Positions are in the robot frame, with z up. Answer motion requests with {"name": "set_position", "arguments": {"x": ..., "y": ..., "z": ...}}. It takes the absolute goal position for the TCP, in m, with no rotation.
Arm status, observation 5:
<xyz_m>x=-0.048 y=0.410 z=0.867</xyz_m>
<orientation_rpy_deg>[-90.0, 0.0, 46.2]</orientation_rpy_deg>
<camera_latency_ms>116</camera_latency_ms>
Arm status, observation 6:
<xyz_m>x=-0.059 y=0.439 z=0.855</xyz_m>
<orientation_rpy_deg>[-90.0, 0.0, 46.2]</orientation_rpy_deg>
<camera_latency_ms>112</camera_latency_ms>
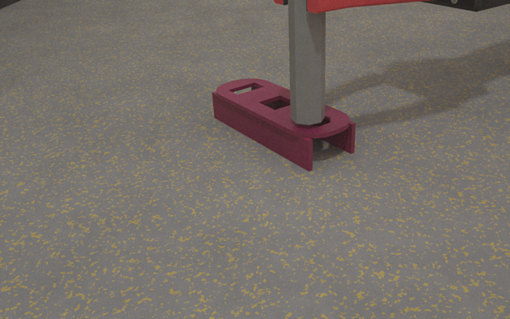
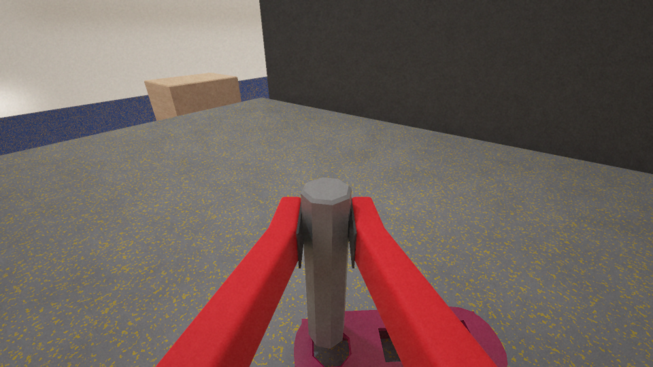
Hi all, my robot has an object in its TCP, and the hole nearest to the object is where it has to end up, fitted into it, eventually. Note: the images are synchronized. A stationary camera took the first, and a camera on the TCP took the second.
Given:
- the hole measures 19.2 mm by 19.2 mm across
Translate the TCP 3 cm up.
{"name": "set_position", "arguments": {"x": -0.059, "y": 0.439, "z": 0.885}}

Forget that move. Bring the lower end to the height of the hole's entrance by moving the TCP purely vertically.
{"name": "set_position", "arguments": {"x": -0.059, "y": 0.439, "z": 0.853}}

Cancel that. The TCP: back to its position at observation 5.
{"name": "set_position", "arguments": {"x": -0.048, "y": 0.410, "z": 0.867}}

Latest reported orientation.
[-90.0, 0.0, 46.2]
